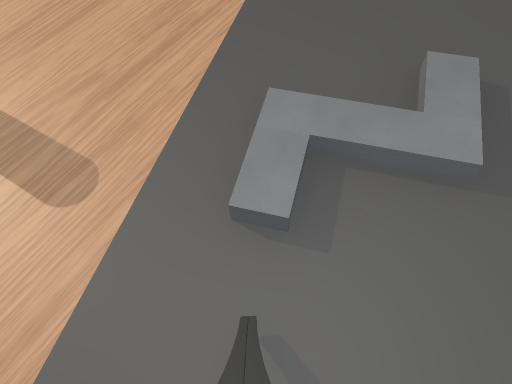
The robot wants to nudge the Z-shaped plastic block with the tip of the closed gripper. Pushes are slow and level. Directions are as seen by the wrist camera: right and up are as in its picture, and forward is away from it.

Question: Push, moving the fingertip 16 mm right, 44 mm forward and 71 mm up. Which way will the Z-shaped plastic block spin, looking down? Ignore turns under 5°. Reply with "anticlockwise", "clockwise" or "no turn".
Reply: clockwise
